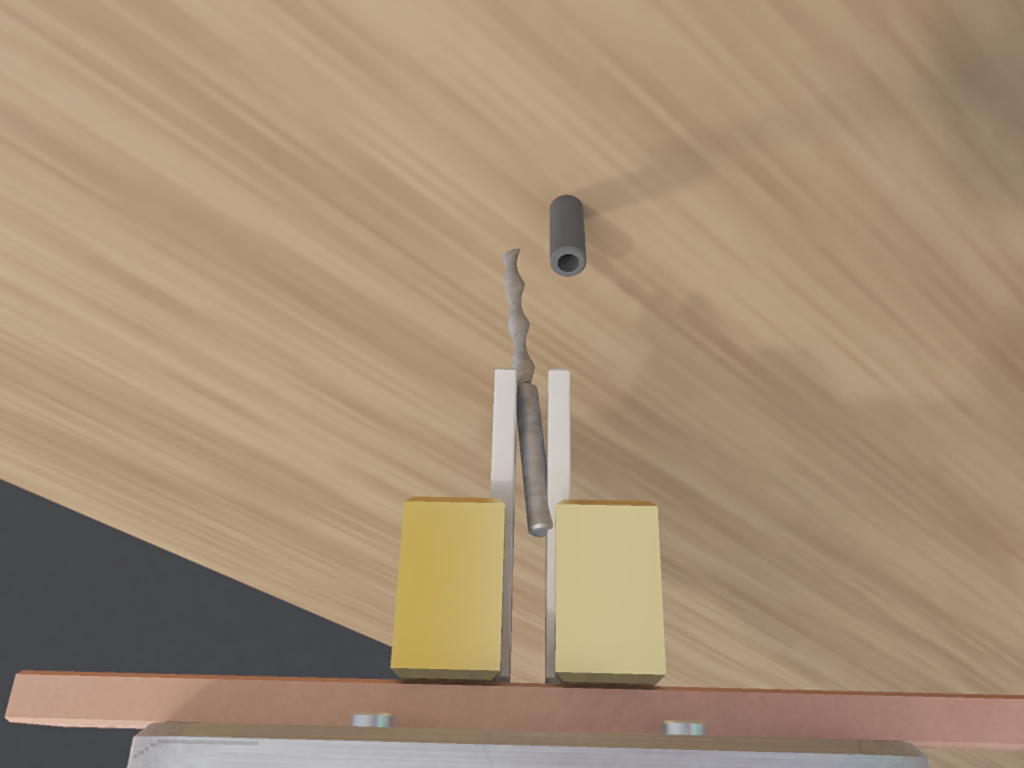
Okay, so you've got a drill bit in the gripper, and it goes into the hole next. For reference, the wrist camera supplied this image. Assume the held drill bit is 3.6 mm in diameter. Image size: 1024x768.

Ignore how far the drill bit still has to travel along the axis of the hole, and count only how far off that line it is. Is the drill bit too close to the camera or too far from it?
Too close

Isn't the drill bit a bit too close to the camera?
Yes

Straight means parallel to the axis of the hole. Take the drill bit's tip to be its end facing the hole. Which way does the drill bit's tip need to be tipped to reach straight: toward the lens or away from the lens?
Away from the lens, by 9°.

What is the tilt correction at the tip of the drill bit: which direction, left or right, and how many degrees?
Right, 6°

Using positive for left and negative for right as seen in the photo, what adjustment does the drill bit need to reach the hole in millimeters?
-10.2 mm
